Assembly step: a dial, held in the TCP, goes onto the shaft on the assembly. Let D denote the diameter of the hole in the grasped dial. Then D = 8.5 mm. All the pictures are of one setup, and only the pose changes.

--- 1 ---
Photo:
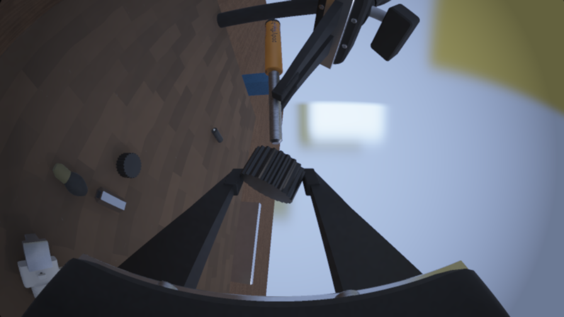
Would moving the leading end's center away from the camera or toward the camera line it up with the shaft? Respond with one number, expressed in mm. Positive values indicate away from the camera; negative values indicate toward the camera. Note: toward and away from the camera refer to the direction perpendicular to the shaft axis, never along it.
+0.2
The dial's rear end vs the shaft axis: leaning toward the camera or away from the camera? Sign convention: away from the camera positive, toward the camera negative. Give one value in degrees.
-12.3

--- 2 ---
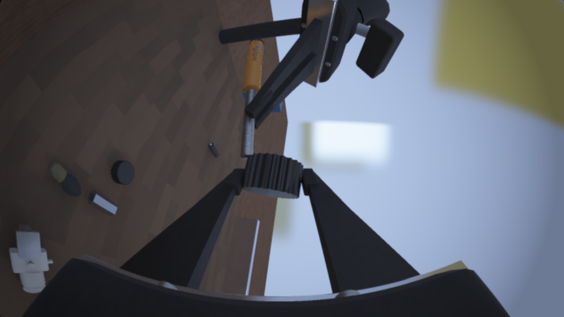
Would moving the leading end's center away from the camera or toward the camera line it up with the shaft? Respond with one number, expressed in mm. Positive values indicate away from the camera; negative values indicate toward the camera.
+8.9
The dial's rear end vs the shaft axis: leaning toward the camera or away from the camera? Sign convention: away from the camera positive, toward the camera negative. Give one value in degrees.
+1.5

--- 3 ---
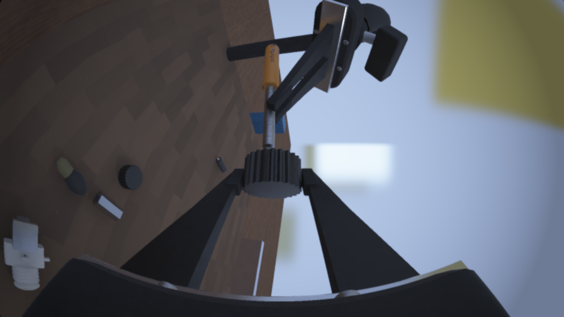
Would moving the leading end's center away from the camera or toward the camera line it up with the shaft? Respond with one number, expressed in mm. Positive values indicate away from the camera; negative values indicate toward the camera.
+3.2
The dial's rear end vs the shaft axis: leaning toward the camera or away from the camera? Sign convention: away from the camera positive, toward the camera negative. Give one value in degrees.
-1.6

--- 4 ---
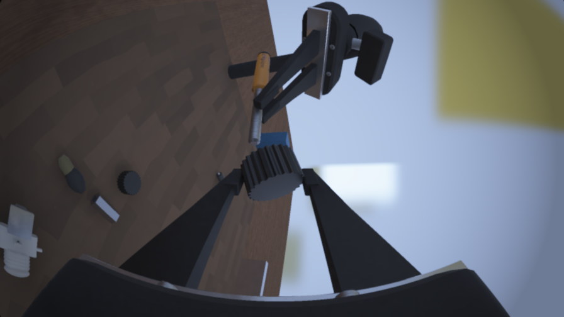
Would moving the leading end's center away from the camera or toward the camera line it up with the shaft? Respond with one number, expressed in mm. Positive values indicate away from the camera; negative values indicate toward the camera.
+3.4

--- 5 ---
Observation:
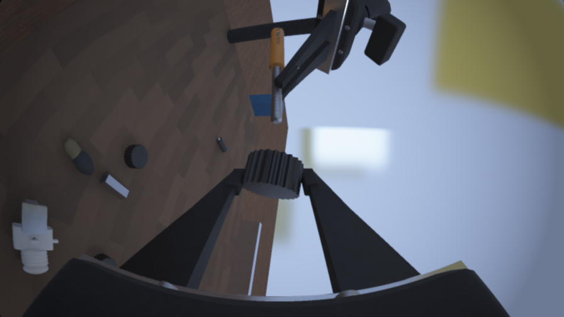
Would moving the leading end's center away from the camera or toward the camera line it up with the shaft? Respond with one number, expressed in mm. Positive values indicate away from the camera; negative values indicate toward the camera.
+7.9
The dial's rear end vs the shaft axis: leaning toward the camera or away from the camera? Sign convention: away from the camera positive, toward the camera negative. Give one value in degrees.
-3.5

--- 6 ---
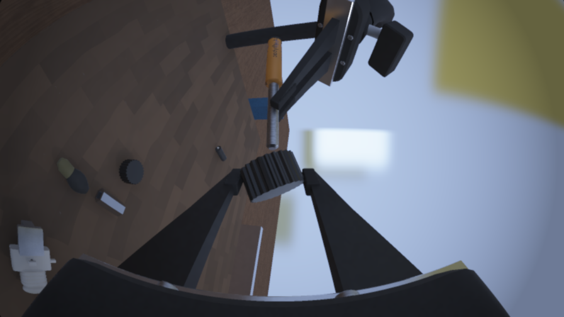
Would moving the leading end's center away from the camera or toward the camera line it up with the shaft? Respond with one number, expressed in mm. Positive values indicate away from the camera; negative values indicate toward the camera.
+4.8
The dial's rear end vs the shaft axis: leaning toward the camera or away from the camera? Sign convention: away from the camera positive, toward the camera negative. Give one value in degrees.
+1.5

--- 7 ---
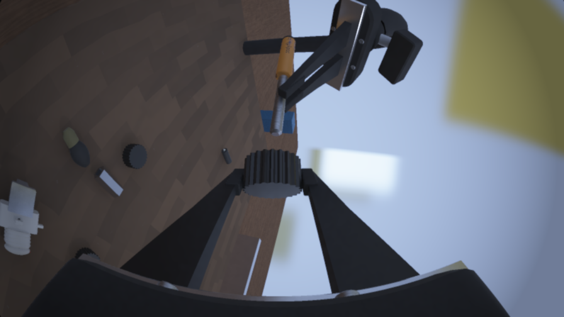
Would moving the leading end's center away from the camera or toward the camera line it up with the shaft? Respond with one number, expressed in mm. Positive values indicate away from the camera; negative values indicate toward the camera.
-1.6
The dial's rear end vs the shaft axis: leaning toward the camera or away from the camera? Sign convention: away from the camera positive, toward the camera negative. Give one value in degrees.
-0.6

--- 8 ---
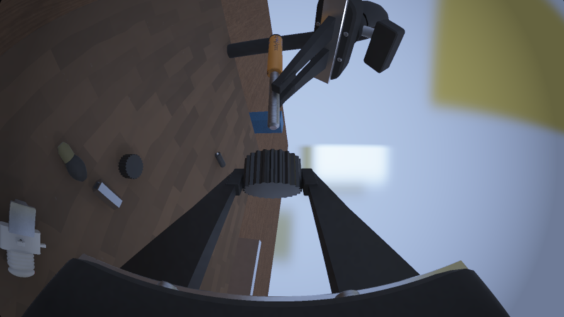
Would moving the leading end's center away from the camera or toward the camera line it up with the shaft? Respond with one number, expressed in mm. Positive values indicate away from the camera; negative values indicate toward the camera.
0.0
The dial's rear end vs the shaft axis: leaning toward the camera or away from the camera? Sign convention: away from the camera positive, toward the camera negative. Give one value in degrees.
0.0
